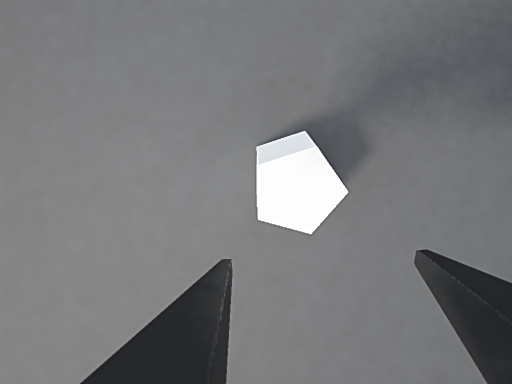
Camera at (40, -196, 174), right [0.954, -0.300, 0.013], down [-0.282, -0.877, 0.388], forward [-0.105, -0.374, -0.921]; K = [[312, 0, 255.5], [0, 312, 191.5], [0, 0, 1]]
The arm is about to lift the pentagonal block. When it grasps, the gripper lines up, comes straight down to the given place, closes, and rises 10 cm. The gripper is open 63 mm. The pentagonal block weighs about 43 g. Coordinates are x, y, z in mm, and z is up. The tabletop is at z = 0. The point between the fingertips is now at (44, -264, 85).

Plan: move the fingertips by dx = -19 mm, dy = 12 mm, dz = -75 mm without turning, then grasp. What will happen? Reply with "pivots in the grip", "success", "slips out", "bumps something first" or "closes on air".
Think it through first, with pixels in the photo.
Open fingertips: (200, 176) and (313, 170)
Their height above the table: 10 mm
Way in: a finger hits the pentagonal block at (321, 191).
Answer: bumps something first
